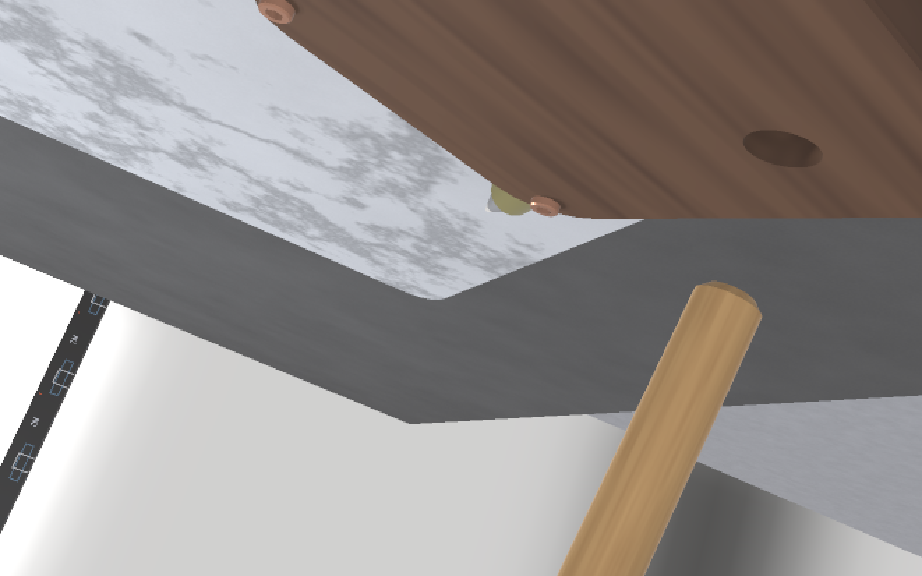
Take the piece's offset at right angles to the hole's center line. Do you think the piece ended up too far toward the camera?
Yes
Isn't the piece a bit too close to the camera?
Yes
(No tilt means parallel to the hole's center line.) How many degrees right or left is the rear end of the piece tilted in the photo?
9° left.
